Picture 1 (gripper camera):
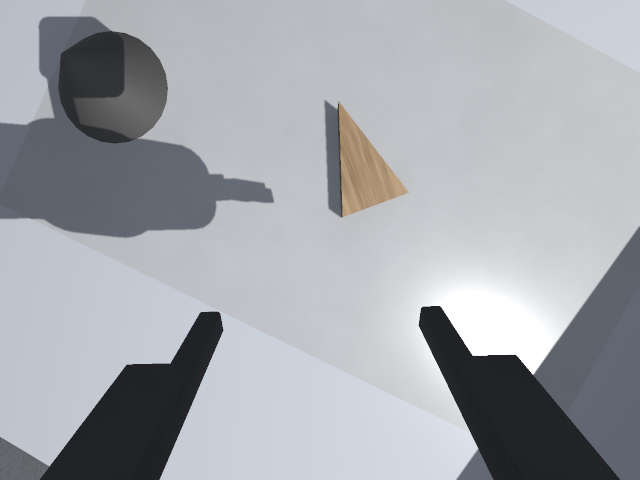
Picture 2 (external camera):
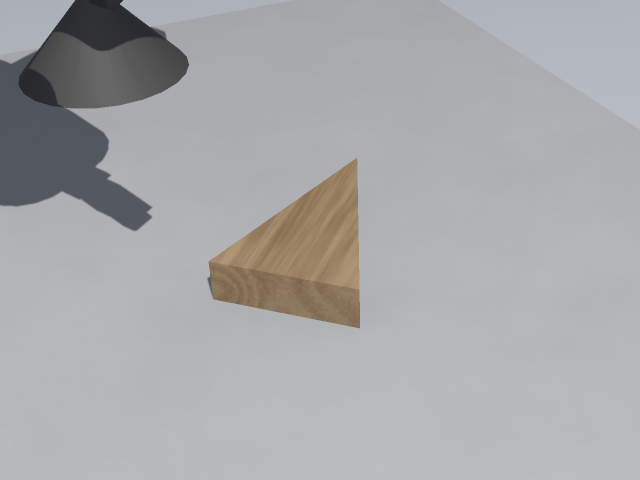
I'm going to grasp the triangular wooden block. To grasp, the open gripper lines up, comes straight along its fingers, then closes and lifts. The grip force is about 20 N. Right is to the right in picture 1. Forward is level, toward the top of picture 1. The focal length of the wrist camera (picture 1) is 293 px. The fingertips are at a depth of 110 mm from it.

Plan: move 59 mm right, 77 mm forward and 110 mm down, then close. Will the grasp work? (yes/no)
no

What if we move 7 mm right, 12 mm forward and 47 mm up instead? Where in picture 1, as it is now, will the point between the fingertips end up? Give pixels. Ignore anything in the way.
(357, 329)

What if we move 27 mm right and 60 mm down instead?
(367, 283)

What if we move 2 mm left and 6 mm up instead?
(314, 322)
